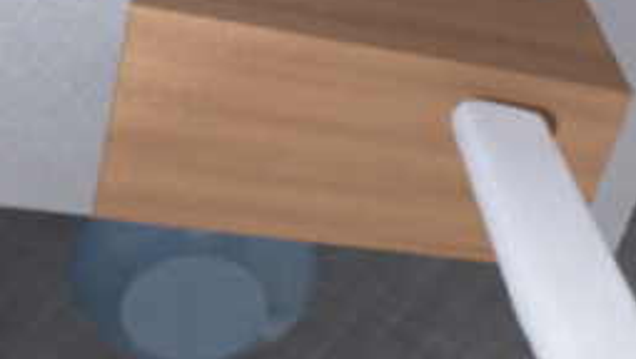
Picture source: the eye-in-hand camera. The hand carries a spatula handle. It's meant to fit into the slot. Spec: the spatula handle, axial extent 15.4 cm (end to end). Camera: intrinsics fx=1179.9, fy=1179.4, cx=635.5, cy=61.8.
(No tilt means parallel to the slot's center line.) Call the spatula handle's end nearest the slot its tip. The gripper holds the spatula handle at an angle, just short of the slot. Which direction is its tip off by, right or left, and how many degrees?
Left, 3 degrees

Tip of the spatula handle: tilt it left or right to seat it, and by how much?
Right by 3°

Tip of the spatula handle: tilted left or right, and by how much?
Left by 3°

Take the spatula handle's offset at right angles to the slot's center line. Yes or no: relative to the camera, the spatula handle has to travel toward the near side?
No

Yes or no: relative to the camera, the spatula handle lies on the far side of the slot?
No

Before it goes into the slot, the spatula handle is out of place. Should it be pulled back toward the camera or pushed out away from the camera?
Pushed out

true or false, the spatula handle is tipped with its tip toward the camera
false

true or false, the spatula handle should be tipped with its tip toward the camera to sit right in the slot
true

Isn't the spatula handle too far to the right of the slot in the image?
No

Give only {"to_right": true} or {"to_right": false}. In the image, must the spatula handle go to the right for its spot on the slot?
{"to_right": true}
